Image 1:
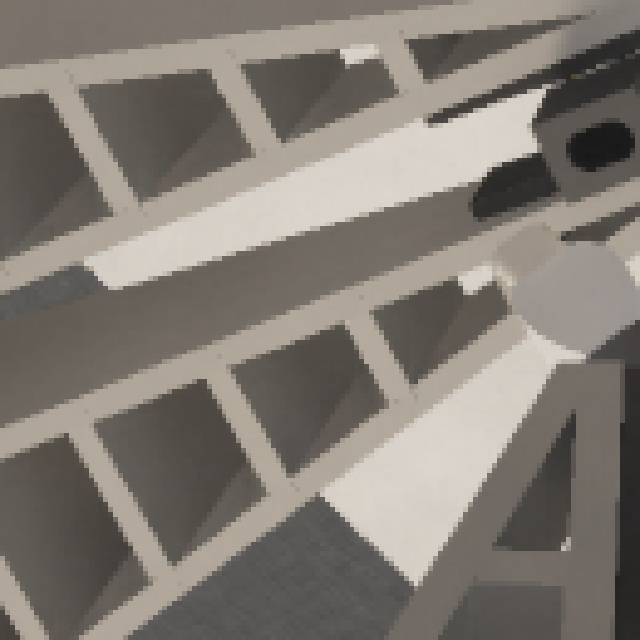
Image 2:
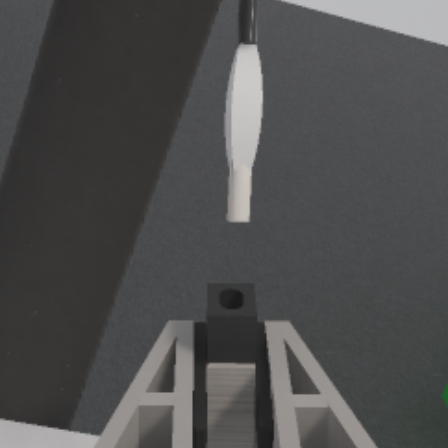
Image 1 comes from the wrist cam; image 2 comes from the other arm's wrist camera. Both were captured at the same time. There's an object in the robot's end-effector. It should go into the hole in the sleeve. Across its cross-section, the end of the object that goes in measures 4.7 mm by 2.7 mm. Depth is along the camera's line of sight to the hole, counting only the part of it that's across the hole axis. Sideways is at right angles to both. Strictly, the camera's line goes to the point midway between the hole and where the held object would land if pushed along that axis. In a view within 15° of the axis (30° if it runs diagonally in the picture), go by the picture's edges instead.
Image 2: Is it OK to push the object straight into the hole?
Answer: Not yet. Swing the object's back end 28.3 deg toward the camera, pivoting on its tip. Twist it 4.1 deg clockwise, as seen from its back end. Shift the object 0.6 mm left and 3.7 mm away from the camera. Then slide it straight in.
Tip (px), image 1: x=523, y=249
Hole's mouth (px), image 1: x=600, y=146
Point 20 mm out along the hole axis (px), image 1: x=550, y=265
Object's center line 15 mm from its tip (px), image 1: x=584, y=311
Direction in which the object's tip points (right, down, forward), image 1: [-0.32, -0.11, 0.94]
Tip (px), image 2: x=237, y=221
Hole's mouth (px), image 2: x=231, y=299
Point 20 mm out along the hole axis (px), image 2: x=234, y=167
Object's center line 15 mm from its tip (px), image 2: x=243, y=109
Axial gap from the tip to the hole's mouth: 13.8 mm
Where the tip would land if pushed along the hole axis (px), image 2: x=235, y=313
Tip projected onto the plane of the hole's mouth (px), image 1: x=559, y=168
